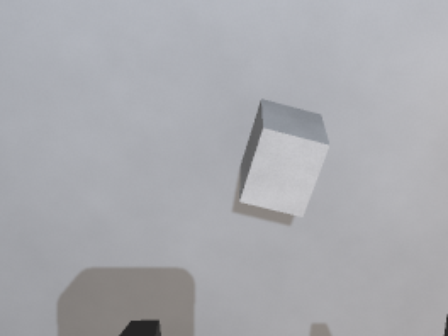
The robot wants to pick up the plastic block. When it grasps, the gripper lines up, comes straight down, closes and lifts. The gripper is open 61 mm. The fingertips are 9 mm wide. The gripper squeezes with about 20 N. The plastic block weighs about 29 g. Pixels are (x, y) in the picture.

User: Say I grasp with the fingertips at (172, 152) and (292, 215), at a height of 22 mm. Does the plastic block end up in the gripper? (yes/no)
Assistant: no
